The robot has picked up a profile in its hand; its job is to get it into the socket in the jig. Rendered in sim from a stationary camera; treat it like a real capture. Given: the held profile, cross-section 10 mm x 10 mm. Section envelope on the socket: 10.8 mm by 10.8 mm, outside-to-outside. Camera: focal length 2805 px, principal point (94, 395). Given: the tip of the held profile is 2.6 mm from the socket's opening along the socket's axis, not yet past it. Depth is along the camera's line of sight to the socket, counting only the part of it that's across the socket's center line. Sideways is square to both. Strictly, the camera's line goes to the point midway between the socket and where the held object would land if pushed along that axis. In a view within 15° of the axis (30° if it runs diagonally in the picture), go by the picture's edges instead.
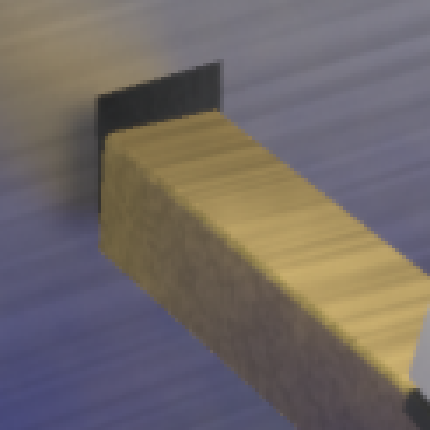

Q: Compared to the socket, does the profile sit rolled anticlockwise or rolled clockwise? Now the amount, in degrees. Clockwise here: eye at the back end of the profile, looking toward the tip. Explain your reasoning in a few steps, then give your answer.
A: Across its tip, its midline runs from (155, 241) to (164, 121)
Matched to the socket, that would run from (160, 239) to (159, 122)
So it's rolled about 4° clockwise
Answer: clockwise, 4°
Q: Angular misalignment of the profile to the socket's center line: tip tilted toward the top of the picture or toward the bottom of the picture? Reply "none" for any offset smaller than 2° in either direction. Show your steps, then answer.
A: Tip at (159, 182)
30 mm back along its center line: (392, 377)
If it were straight, that would be at (392, 377)
The difference has a component of 0.0 px toward the bottom of the picture
At about 15.12 px/mm, that's 0.0 / 15.12 = 0.0 mm
Its back end leans asin(0.0 / 30) = 0° that way
Answer: none
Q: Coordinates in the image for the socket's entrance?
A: (160, 142)
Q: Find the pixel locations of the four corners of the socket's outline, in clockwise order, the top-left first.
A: (96, 96), (222, 59), (221, 185), (98, 223)
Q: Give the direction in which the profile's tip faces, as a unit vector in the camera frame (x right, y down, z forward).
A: [-0.50, -0.49, 0.72]
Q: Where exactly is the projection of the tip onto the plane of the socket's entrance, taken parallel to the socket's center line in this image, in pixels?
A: (141, 167)
